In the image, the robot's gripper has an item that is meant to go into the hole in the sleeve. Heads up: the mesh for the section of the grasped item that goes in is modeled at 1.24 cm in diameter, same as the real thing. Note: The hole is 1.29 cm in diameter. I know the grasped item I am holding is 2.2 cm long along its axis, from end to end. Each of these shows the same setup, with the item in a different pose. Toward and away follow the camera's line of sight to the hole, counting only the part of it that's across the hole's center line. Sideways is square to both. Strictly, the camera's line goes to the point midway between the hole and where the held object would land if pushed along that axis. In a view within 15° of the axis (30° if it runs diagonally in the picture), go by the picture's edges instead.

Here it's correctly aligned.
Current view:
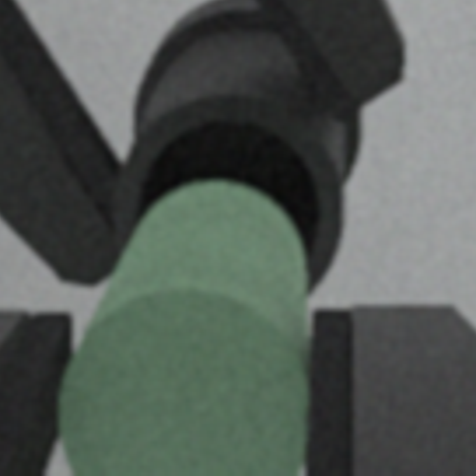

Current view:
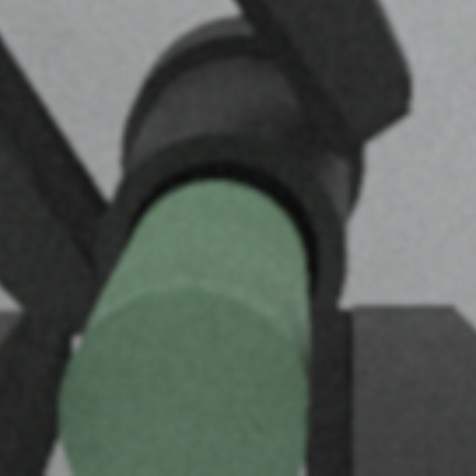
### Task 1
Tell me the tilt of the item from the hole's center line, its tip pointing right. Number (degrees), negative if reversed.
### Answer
0
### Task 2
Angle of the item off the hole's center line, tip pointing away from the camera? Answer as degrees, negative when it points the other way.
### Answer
0
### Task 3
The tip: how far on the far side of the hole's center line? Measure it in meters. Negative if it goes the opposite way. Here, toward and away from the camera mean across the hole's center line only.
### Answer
-0.0001

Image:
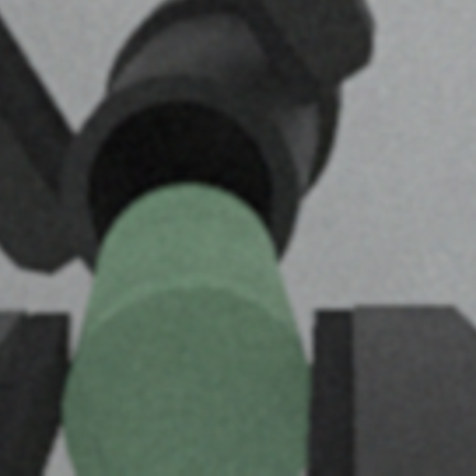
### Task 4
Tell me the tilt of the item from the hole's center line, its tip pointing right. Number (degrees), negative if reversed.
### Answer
-7
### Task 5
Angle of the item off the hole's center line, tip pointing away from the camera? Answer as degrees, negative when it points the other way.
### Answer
3
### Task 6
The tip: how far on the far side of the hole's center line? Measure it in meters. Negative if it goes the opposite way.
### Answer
0.0019

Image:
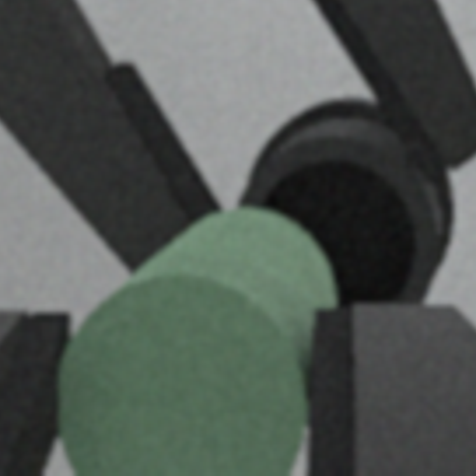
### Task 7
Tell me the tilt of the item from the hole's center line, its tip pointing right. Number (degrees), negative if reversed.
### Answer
3
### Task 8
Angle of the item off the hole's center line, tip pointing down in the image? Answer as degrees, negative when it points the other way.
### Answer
-5
